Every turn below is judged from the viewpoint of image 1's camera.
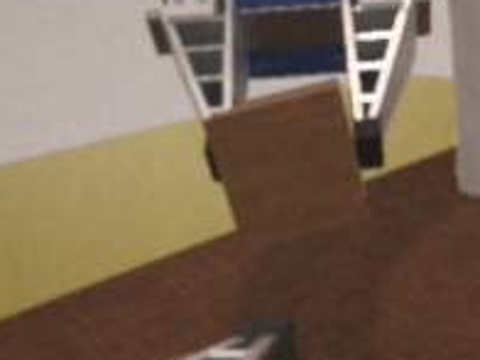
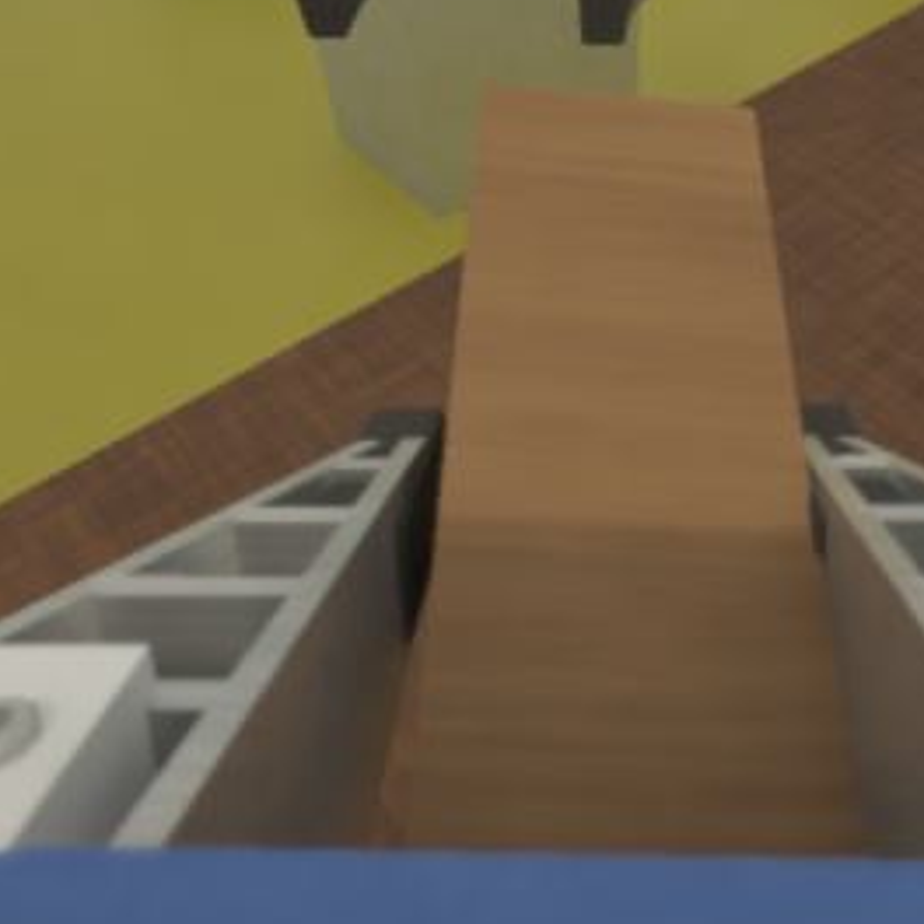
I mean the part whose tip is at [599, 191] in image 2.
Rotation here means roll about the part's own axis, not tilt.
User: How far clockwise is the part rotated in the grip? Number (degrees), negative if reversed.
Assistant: -9
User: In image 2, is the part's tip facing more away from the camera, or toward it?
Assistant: away
